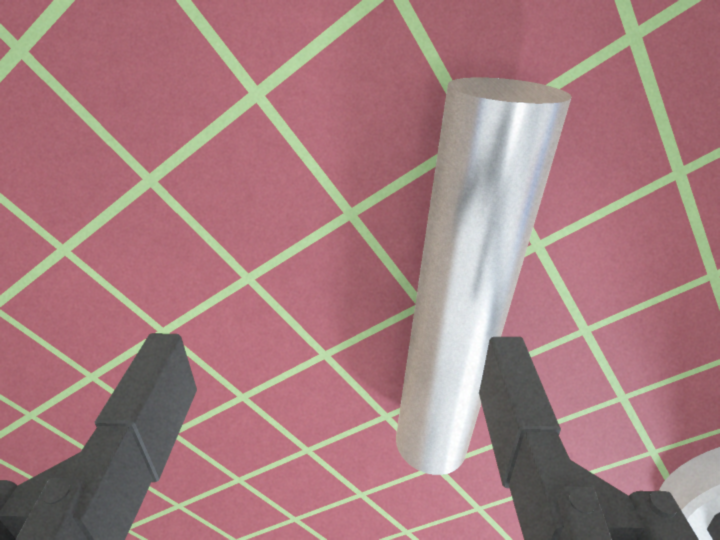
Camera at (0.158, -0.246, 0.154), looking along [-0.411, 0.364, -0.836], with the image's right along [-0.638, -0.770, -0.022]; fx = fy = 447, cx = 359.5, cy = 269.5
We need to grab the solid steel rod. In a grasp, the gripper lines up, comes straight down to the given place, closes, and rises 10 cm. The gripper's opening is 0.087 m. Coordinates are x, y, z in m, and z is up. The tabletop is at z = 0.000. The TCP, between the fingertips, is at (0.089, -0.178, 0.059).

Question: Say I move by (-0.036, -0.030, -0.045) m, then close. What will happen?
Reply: It's held firmly, and lifts cleanly.

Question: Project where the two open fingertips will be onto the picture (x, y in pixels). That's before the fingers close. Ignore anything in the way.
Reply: (350, 298) and (575, 299)

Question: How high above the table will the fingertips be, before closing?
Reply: 0.014 m

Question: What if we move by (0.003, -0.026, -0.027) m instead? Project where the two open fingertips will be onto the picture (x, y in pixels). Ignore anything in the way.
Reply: (261, 262) and (530, 263)

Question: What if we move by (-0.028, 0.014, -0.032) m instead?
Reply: (249, 361) and (471, 363)
